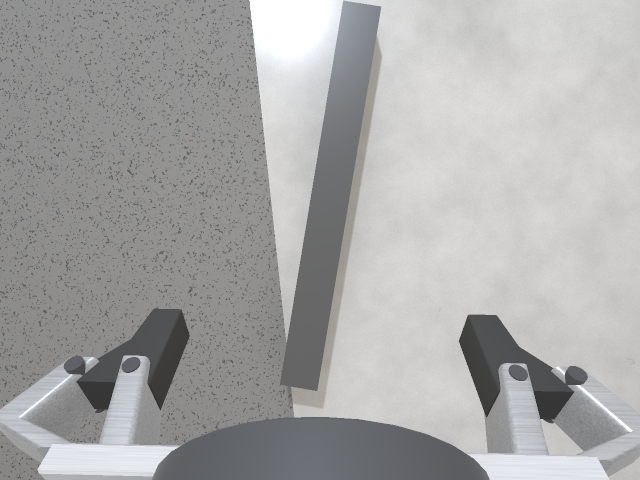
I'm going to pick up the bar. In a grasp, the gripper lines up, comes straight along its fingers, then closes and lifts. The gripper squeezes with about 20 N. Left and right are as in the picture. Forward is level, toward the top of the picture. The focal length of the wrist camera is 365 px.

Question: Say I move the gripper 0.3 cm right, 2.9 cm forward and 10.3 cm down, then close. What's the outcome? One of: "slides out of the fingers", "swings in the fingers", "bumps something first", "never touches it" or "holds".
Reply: holds

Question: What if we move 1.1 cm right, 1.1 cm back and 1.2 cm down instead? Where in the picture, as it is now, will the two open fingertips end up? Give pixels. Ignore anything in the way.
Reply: (228, 345) and (479, 350)

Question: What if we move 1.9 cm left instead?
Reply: (129, 323) and (405, 328)

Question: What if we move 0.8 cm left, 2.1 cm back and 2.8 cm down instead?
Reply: (193, 357) and (416, 362)
